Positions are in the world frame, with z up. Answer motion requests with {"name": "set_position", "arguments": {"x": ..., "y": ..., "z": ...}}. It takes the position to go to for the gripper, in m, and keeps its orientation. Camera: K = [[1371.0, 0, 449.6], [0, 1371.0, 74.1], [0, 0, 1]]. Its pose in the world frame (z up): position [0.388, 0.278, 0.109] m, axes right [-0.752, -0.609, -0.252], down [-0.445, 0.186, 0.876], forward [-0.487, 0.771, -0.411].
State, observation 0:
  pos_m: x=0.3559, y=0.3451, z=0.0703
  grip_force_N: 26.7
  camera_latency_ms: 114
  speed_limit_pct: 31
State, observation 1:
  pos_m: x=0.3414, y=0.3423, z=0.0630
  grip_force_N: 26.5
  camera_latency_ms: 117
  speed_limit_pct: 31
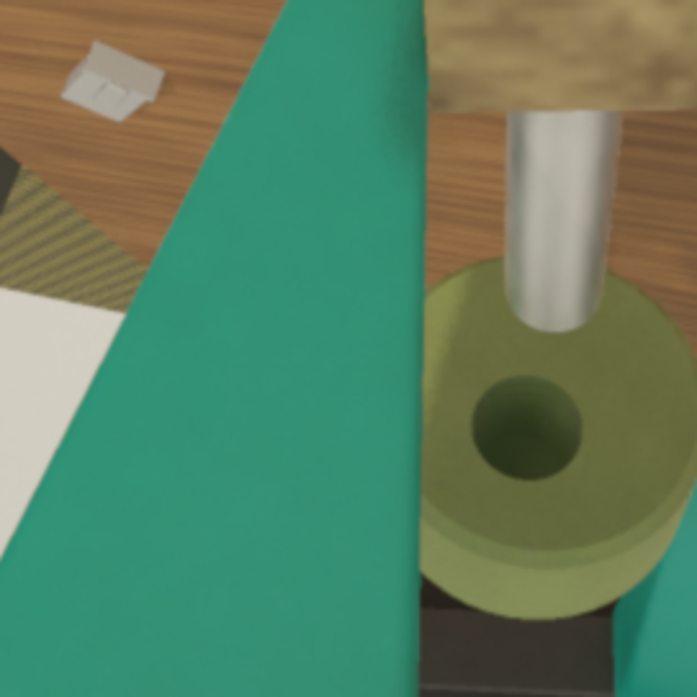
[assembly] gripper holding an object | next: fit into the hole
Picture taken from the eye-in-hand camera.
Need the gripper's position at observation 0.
x=0.3559, y=0.3451, z=0.0703
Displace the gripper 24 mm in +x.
{"name": "set_position", "arguments": {"x": 0.3654, "y": 0.3423, "z": 0.0630}}
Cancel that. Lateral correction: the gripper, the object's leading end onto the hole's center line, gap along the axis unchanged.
{"name": "set_position", "arguments": {"x": 0.3421, "y": 0.3419, "z": 0.0664}}
